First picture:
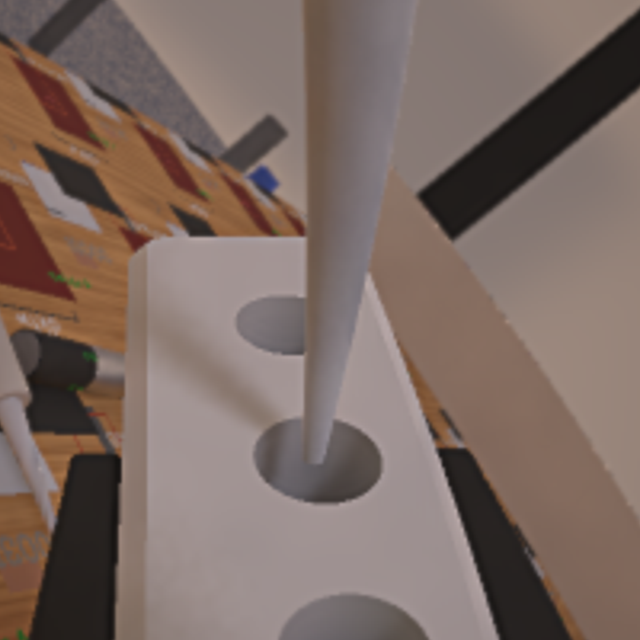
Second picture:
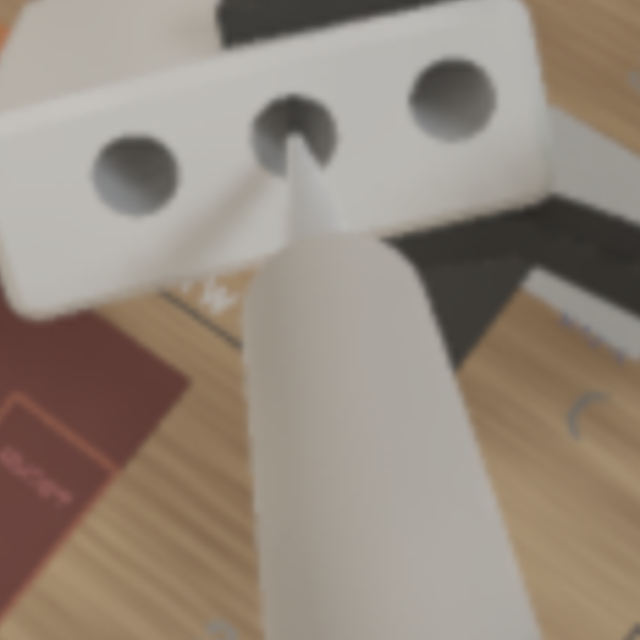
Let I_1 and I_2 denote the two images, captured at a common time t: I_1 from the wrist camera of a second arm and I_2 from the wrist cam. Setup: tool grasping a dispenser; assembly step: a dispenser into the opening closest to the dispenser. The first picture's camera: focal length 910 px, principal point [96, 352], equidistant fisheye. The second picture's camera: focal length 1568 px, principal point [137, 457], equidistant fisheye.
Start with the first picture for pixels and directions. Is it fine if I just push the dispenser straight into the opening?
Yes. It's lined up and straight, so guide it straight in.
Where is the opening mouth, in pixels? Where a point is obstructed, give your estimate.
[318, 457]
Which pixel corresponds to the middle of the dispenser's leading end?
[313, 457]
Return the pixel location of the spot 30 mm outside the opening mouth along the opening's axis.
[360, 97]
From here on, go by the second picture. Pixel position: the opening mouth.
[294, 137]
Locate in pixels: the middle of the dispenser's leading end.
[295, 141]
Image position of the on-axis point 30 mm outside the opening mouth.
[312, 222]
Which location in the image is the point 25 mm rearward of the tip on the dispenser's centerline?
[311, 211]
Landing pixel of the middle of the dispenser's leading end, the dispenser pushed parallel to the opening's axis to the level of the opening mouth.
[295, 140]
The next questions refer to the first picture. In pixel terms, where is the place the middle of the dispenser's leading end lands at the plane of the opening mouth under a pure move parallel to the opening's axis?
[312, 458]
